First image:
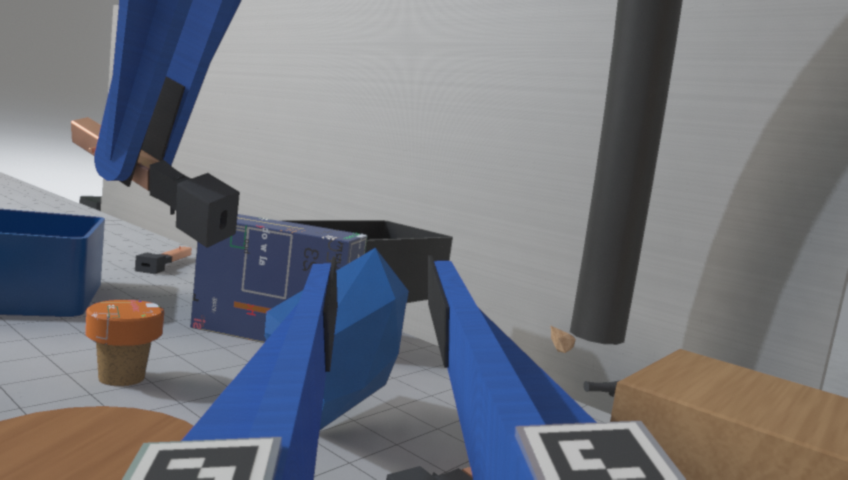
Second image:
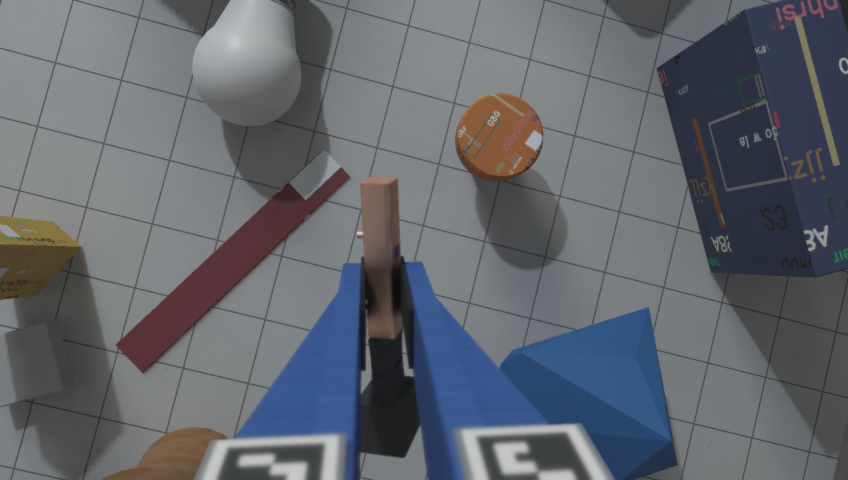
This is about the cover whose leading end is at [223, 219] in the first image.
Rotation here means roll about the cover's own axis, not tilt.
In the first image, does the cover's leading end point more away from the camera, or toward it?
Toward
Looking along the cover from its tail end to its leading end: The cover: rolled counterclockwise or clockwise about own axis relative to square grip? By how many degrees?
19° clockwise
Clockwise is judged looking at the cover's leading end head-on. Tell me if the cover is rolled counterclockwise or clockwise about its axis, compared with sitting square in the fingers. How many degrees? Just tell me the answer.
19° counterclockwise
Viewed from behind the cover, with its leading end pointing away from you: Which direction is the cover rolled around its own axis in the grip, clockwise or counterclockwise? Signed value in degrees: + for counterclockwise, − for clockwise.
-19
